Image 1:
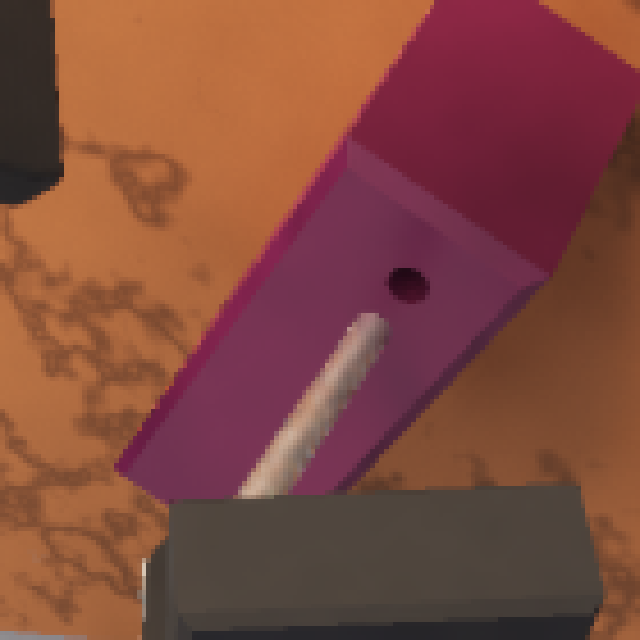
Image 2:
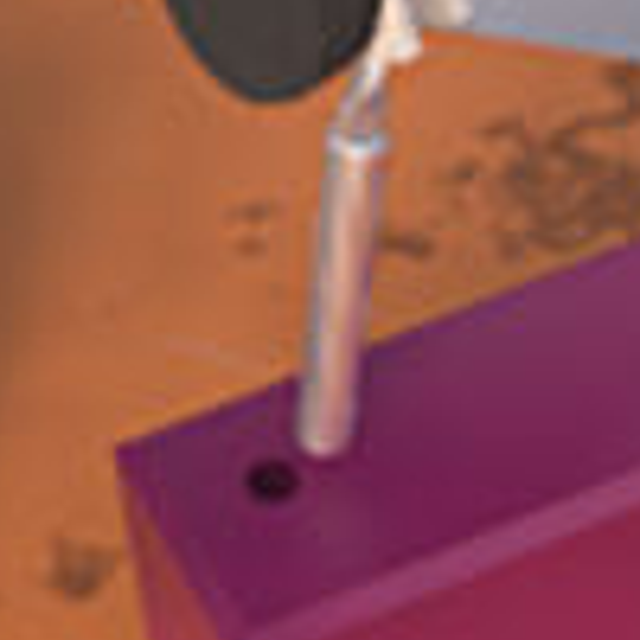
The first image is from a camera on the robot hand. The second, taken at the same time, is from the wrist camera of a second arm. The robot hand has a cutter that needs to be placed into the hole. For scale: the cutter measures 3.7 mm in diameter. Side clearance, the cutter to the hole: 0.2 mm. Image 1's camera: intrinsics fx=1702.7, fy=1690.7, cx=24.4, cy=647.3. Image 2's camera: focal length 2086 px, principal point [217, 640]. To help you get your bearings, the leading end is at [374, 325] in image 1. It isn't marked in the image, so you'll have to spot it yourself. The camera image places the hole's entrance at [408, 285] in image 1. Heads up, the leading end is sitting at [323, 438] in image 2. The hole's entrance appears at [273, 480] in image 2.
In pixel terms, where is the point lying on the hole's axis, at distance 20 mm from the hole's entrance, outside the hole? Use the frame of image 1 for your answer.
[329, 421]

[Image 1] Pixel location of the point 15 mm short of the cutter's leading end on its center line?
[302, 433]

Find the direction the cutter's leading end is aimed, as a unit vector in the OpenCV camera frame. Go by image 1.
[0.52, -0.73, 0.44]

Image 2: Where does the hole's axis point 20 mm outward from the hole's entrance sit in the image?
[253, 273]

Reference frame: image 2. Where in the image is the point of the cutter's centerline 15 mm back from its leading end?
[341, 277]

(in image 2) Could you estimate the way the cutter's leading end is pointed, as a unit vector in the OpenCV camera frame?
[-0.04, 0.59, 0.81]

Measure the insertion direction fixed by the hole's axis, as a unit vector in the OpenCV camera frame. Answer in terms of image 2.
[0.08, 0.57, 0.82]

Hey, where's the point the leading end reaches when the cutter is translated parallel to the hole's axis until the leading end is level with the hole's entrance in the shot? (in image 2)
[324, 463]

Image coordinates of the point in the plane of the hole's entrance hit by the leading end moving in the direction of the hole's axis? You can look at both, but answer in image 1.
[384, 308]

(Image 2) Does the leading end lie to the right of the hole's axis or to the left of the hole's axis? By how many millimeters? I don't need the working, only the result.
3.6 mm right

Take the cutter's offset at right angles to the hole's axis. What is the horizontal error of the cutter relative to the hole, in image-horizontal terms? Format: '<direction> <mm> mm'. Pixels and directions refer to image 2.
right 3.6 mm

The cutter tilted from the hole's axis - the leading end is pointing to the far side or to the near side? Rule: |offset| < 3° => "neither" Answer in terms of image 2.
neither

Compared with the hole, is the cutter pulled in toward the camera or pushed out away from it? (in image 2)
Pushed out

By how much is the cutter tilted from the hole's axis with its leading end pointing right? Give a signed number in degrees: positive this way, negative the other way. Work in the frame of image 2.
-7

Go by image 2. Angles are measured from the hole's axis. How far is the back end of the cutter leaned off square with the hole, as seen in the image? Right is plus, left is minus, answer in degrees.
7°

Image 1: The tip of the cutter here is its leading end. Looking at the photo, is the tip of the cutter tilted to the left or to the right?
To the right.

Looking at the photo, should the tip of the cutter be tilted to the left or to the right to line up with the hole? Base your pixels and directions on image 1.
To the left.

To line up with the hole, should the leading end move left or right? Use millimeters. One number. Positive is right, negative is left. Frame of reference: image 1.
0.8

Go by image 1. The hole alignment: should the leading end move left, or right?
Right
